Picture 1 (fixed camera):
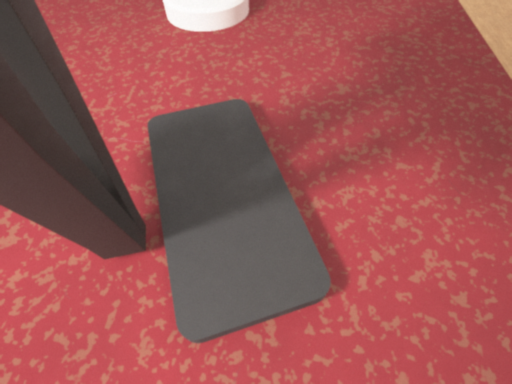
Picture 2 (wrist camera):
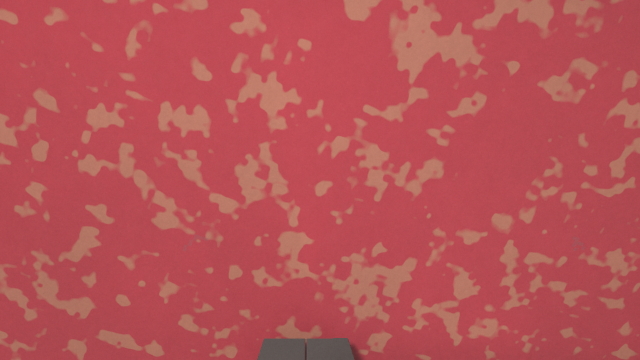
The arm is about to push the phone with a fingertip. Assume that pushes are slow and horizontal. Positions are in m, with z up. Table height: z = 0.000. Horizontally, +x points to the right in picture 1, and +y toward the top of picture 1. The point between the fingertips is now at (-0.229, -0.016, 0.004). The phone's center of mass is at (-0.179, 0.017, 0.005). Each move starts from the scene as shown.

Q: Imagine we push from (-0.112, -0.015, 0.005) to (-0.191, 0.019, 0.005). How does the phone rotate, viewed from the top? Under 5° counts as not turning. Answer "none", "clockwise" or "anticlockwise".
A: clockwise

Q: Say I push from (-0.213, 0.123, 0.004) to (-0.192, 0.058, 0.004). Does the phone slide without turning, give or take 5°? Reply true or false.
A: true

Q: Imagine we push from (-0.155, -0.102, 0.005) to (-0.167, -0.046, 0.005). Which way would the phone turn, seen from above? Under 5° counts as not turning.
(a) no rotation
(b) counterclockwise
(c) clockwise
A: a

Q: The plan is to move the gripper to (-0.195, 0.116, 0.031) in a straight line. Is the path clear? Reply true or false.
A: false

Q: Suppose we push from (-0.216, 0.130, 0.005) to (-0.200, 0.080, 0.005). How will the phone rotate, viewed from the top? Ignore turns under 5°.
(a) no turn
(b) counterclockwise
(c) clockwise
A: a

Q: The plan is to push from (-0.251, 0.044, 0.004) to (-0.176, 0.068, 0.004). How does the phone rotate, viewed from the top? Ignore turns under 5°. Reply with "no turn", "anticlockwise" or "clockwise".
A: clockwise
